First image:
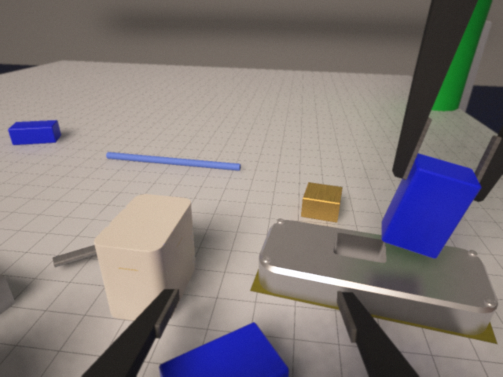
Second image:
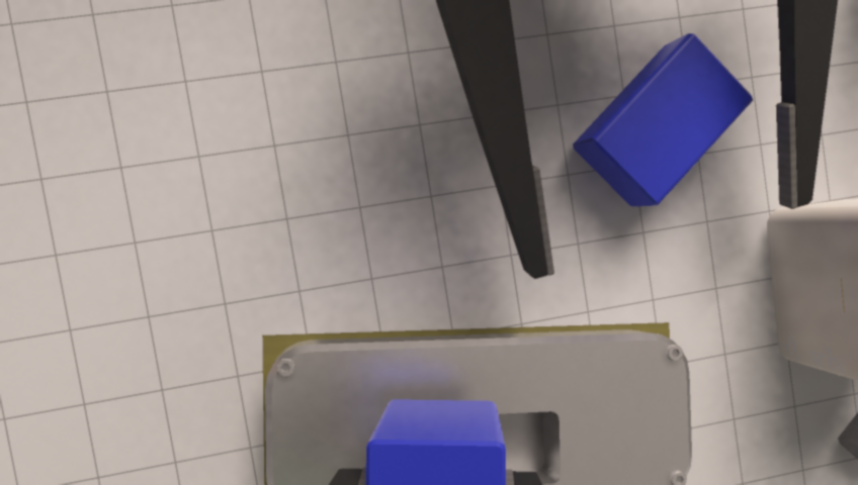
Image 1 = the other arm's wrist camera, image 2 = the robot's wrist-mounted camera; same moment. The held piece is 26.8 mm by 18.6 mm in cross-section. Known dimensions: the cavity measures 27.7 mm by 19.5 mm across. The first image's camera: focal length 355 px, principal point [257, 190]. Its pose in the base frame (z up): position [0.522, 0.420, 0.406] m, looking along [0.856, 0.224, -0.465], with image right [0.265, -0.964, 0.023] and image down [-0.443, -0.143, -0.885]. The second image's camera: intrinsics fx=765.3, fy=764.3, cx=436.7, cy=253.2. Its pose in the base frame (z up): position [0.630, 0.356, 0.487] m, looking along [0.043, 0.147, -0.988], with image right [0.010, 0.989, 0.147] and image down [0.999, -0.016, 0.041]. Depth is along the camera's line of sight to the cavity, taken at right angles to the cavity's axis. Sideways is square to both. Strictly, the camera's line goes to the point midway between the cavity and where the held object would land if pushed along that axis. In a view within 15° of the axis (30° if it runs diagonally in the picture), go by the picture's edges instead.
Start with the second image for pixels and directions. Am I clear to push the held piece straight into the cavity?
No. Swing the held piece's tail end 10° right and 2° up in the image, pivoting on its tip. Shift the held piece 21 mm right and 7 mm down in the image. Then push it straight in.
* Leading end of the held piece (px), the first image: [407, 239]
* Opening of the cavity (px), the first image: [359, 246]
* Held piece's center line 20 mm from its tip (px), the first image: [424, 208]
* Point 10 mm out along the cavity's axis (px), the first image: [362, 232]
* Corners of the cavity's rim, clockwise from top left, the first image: [336, 232], [385, 240], [386, 263], [333, 253]
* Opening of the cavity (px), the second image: [510, 449]
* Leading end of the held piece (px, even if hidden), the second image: [441, 437]
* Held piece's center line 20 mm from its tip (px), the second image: [439, 459]
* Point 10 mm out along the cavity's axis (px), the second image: [519, 458]
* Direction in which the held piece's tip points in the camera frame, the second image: [0.03, 0.00, 1.00]
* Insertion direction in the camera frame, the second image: [-0.15, 0.04, 0.99]
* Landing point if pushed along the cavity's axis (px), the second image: [432, 425]
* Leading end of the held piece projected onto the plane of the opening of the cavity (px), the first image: [400, 263]
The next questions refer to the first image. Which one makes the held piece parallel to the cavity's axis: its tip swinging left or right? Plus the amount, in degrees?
10° right
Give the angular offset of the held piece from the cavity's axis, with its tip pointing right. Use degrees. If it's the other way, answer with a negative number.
-10
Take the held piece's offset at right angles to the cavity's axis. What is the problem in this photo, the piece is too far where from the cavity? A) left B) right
B
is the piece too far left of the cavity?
no
